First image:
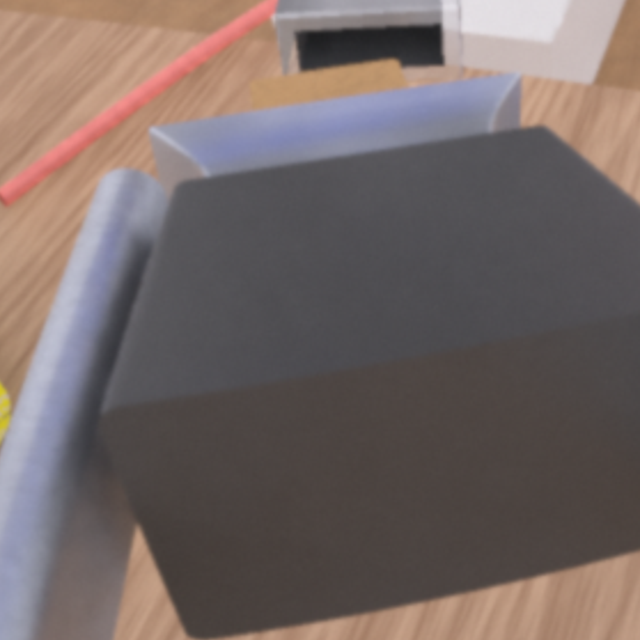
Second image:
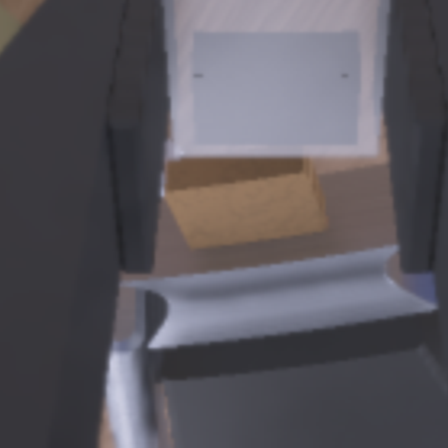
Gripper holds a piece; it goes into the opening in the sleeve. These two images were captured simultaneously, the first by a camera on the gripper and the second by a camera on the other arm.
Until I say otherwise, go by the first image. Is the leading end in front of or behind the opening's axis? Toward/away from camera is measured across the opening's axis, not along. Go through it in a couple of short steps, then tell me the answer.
The first image: leading end at (324, 87), opening at (369, 48)
The second image: leading end at (233, 166), opening at (276, 125)
Let g be the gap along the axis, d the offset away from the first image's camera, and s the offset to the right in the first image
s ≈ -4.0 mm
In the first image it looks 4.1 mm out along the axis: 0.5 g + 0.87 d + 0.03 s = 4.1
In the second image it looks 4.2 mm out along the axis: 0.66 g - 0.73 d - 0.14 s = 4.2
Solving: g = 6.7 mm, d = 1.0 mm
Answer: Behind
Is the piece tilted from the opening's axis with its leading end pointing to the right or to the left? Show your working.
Leading end at (324, 87)
30 mm back along its center line: (386, 305)
If it were straight, that would be at (295, 305)
The difference has a component of 91.1 px to the right
At about 13.67 px/mm, that's 91.1 / 13.67 = 6.7 mm
Its back end leans asin(6.7 / 30) = 13° that way, so its leading end points to the left
Answer: Left
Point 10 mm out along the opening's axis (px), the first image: (365, 101)
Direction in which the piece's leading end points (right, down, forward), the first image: [-0.22, -0.58, 0.78]
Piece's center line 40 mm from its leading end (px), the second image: (315, 354)
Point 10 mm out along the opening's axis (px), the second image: (275, 189)
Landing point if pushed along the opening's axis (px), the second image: (232, 123)
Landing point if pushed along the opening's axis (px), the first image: (329, 53)
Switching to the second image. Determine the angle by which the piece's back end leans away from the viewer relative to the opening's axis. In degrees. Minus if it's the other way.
2
